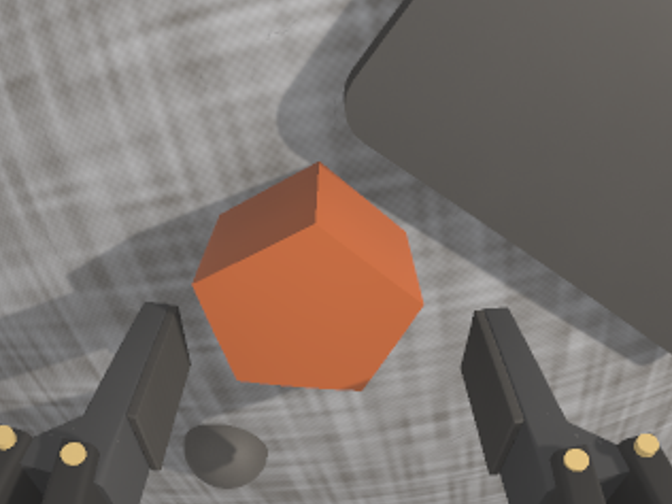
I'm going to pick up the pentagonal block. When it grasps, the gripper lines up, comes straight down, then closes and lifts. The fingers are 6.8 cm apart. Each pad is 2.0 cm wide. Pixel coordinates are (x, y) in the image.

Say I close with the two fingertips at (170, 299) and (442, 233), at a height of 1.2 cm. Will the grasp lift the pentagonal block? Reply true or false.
true
